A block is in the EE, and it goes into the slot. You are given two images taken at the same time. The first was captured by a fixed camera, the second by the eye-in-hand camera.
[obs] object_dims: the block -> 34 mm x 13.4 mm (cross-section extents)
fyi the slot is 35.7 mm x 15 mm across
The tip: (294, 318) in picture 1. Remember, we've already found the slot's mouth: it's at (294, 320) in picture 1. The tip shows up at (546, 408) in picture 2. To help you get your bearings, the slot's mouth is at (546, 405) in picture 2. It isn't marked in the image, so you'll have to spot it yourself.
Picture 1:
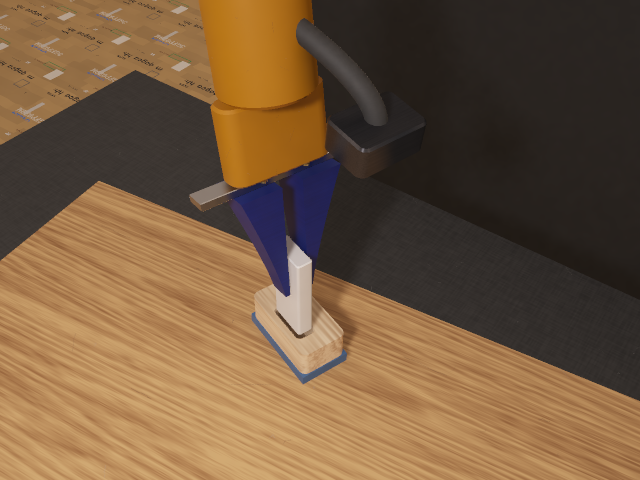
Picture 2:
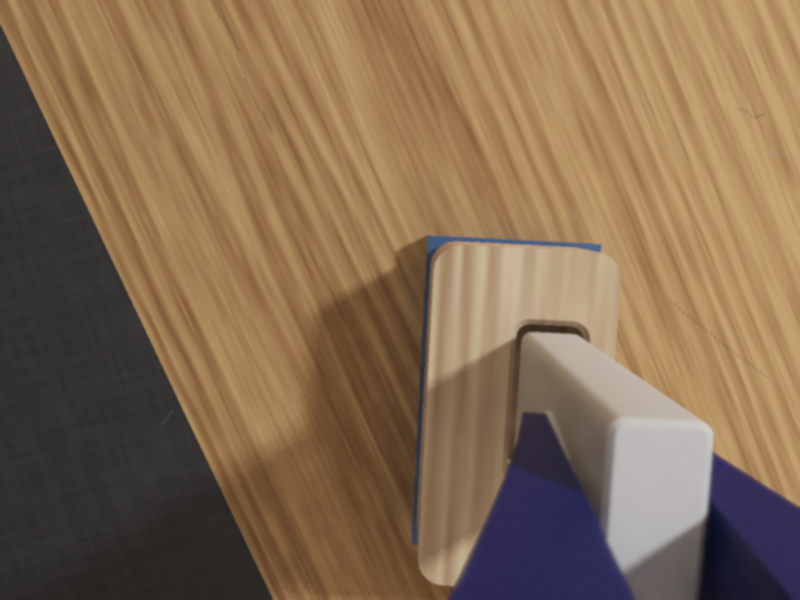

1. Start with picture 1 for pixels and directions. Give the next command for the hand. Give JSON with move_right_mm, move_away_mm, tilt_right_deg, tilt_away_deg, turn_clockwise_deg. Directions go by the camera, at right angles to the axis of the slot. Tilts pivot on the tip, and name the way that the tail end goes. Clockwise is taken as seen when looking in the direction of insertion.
{"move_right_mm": 0.3, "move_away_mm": -0.5, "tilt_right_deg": 0, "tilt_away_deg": 0, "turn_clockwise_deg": 0}
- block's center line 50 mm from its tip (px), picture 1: (292, 276)
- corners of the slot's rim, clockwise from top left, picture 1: (274, 310), (290, 302), (314, 330), (298, 338)
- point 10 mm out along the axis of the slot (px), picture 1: (294, 312)
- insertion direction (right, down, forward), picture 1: [-0.01, 0.71, 0.70]
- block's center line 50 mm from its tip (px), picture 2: (600, 482)
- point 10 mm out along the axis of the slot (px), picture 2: (553, 415)
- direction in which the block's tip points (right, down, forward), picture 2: [0.00, -0.10, 0.99]
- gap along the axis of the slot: 0.001 m
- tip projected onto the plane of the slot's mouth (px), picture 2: (545, 407)
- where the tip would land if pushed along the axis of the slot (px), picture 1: (294, 319)

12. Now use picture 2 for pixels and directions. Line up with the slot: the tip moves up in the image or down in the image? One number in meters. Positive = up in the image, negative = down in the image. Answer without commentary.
0.001
